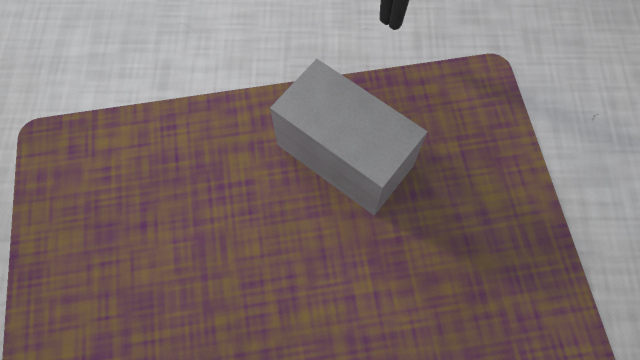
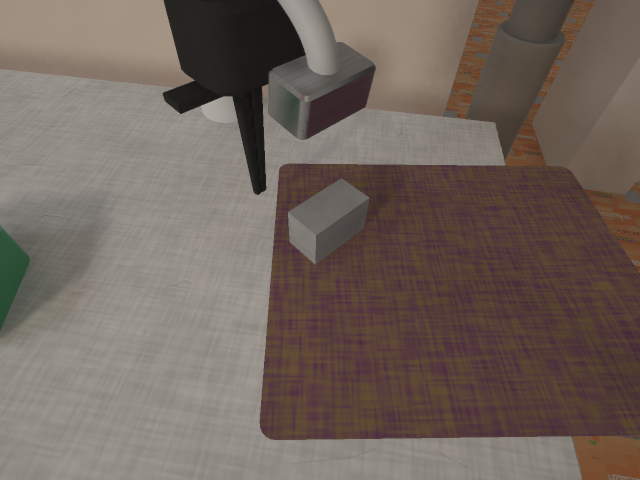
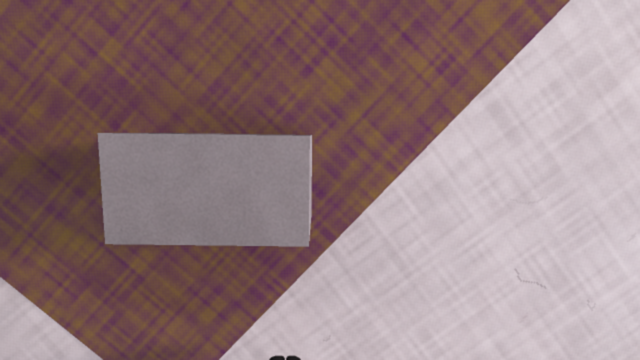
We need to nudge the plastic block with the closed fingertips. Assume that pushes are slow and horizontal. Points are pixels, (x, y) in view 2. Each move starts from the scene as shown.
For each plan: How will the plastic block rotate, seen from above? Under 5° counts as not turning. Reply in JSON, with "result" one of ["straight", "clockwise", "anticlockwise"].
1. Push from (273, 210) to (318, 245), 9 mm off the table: {"result": "anticlockwise"}
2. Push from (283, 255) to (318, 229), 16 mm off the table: {"result": "straight"}
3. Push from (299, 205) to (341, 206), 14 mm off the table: {"result": "clockwise"}
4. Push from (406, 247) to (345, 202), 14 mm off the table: {"result": "anticlockwise"}
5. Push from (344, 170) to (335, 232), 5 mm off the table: {"result": "clockwise"}
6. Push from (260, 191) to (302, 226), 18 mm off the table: {"result": "anticlockwise"}
